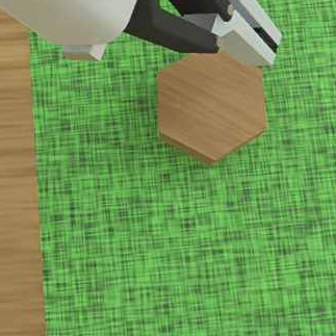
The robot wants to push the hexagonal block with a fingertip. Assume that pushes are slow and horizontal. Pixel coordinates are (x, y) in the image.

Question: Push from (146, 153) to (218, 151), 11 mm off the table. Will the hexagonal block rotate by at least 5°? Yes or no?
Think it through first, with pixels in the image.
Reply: In the image, it goes mostly right.
The center of mass is at (209, 104).
The push's line passes below the center of mass.
Pushing right, below the center of mass, turns it counterclockwise.
Answer: Yes
